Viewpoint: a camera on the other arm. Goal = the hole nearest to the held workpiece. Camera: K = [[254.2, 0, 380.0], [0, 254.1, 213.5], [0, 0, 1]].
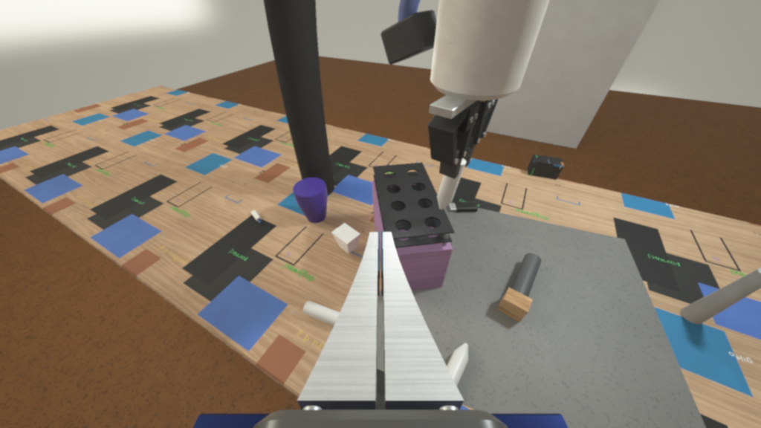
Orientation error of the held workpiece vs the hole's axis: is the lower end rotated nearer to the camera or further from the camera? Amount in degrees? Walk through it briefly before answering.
Lower end at (441, 208)
30 mm back along its center line: (448, 185)
If it were straight, that would be at (445, 185)
The difference has a component of 0.9 px further from the camera
At about 0.59 px/mm, that's 0.9 / 0.59 = 1.5 mm
Its back end leans asin(1.5 / 30) = 3° that way, so its lower end points nearer to the camera
=> nearer, 3°
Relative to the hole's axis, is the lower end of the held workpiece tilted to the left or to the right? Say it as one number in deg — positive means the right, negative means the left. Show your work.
Lower end at (441, 208)
30 mm back along its center line: (448, 185)
If it were straight, that would be at (445, 185)
The difference has a component of 3.3 px to the right
At about 1.04 px/mm, that's 3.3 / 1.04 = 3.2 mm
Its back end leans asin(3.2 / 30) = 6° that way, so its lower end points to the left
=> -6
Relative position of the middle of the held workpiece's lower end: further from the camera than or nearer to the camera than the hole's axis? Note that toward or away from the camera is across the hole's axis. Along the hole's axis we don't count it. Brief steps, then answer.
Lower end at (441, 208), hole at (432, 222)
Gap along the axis ≈ 14.8 mm
Pushed straight in, it lands at (439, 218)
Its miss has a component of 5.0 px further from the camera
Scale that way ≈ 0.62 px/mm
Offset = 5.0 / 0.62 = 8.1 mm
=> further
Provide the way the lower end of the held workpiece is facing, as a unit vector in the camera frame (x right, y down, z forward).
[-0.10, 0.74, 0.66]
